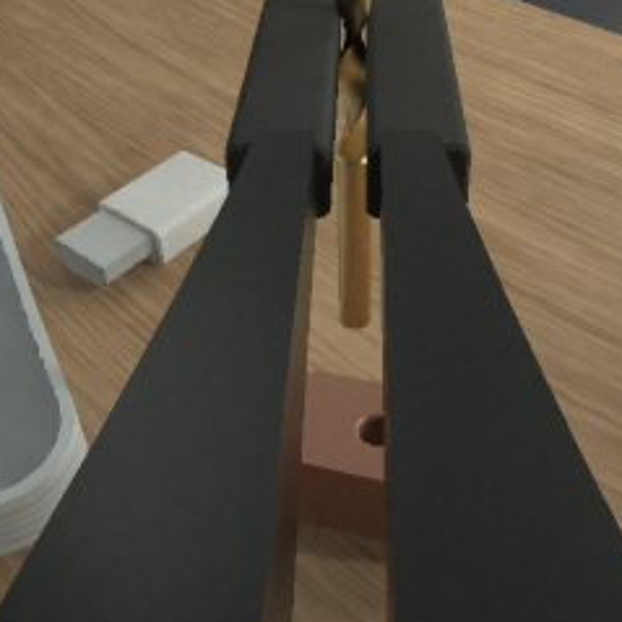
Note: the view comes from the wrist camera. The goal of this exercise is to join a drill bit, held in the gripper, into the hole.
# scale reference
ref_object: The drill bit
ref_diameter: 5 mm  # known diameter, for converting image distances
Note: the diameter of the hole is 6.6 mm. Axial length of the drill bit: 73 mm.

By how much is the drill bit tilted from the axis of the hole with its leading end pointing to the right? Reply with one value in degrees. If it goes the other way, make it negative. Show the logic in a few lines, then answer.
Leading end at [355, 321]
50 mm back along its center line: [352, 42]
If it were straight, that would be at [352, 42]
The difference has a component of 0.0 px to the left
At about 7.64 px/mm, that's 0.0 / 7.64 = 0.0 mm
Its back end leans asin(0.0 / 50) = 0° that way
Answer: 0

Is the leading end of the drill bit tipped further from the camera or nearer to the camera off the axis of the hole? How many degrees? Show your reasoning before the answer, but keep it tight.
If it were straight, the drill bit would be seen about 46° from end-on
It's seen about 46° from end-on
Its back end leans 46 - 46 = 0°
Answer: 0°

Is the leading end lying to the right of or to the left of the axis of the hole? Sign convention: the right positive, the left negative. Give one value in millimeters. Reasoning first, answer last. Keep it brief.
Leading end at [355, 321], hole at [377, 429]
Gap along the axis ≈ 21.0 mm
Pushed straight in, it lands at [356, 404]
Its miss has a component of 21.1 px to the left
Scale that way ≈ 5.84 px/mm
Offset = 21.1 / 5.84 = 3.6 mm
Answer: -3.6

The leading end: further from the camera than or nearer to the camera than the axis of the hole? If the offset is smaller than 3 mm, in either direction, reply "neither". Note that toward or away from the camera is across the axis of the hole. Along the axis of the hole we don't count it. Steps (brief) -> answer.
Leading end at [355, 321], hole at [377, 429]
Gap along the axis ≈ 21.0 mm
Pushed straight in, it lands at [356, 404]
Its miss has a component of 24.9 px further from the camera
Scale that way ≈ 4.3 px/mm
Offset = 24.9 / 4.3 = 5.8 mm
Answer: further
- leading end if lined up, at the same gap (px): [378, 346]
